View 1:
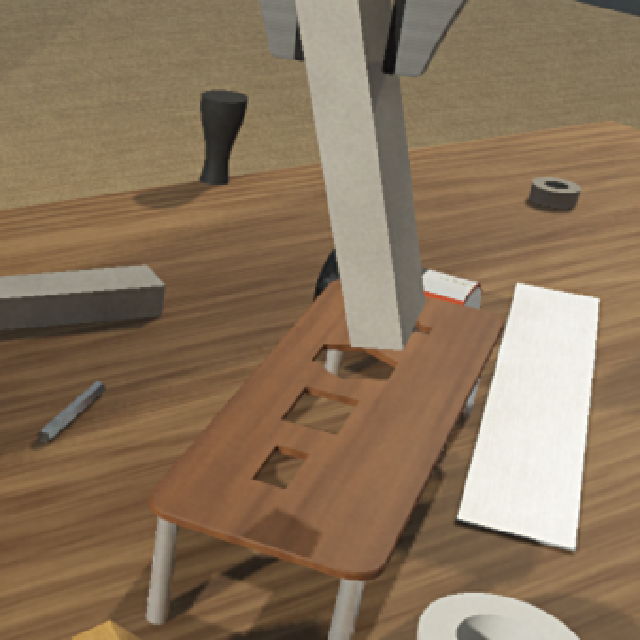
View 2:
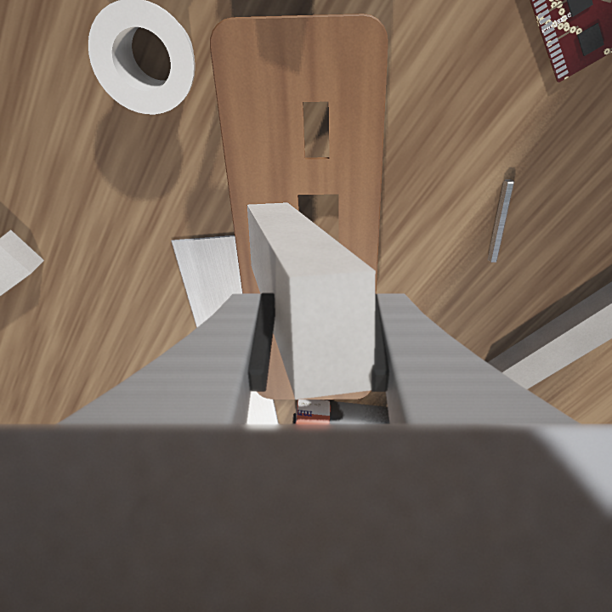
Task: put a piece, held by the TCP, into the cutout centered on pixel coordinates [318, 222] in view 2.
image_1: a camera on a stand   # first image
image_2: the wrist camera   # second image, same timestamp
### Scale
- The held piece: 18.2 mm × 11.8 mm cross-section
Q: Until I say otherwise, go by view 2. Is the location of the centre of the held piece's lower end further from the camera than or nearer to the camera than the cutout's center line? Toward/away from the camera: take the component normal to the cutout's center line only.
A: nearer
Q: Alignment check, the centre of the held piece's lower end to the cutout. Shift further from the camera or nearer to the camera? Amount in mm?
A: further, 8.0 mm
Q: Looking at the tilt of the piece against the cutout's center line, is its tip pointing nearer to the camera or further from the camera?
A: further
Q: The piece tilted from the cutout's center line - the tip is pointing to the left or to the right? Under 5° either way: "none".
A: left
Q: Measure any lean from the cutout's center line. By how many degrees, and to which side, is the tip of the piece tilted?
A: 10° to the left
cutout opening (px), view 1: [320, 409]
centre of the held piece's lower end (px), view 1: [388, 324]
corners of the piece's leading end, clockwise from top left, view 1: [374, 300], [425, 302], [403, 350], [351, 347]
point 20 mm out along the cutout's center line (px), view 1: [334, 338]
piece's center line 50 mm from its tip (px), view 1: [361, 127]
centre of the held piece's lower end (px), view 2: [269, 234]
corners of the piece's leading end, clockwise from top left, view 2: [247, 204], [287, 202], [290, 263], [251, 266]
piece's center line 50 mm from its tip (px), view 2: [296, 277]
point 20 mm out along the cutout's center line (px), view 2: [317, 247]
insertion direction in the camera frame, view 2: [0.02, -0.56, 0.83]
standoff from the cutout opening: 31.6 mm
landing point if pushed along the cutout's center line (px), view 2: [278, 194]
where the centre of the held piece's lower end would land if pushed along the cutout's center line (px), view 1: [363, 442]
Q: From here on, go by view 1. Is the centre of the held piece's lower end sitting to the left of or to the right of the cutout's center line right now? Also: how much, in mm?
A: right, 11.7 mm
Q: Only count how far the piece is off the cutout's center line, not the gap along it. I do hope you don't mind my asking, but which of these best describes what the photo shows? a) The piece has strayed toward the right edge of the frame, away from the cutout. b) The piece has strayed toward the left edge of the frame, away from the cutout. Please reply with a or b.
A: a
